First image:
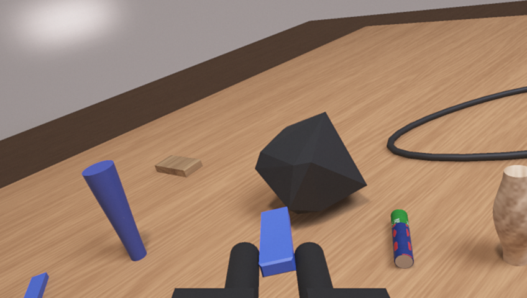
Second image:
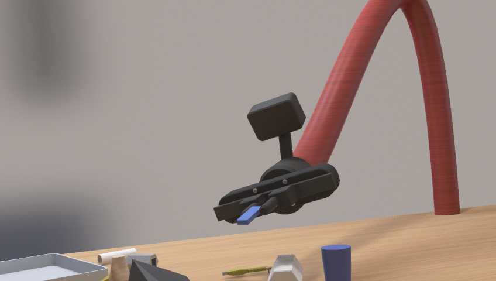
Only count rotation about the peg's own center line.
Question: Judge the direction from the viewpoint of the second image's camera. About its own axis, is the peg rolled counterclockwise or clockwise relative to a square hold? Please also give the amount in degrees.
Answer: 14° clockwise
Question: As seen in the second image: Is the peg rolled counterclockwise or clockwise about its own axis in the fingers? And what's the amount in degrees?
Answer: 14° clockwise
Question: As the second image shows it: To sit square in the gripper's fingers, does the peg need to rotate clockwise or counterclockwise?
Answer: Counterclockwise
